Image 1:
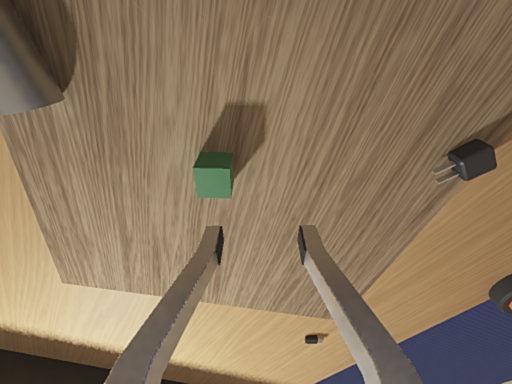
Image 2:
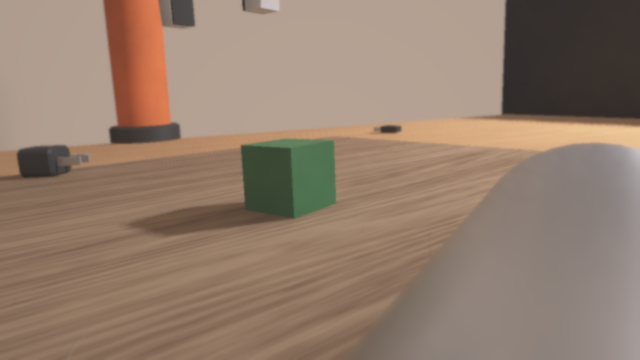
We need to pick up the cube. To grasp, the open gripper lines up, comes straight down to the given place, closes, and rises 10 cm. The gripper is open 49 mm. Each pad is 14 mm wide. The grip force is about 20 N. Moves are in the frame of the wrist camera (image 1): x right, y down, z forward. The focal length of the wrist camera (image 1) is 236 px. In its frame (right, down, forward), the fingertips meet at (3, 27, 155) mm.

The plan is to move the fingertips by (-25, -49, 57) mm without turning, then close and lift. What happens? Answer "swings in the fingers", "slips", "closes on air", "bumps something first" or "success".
bumps something first

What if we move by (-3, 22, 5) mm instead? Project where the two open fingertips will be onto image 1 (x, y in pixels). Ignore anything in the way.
(219, 263) and (291, 263)

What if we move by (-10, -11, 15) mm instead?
(213, 214) and (281, 214)
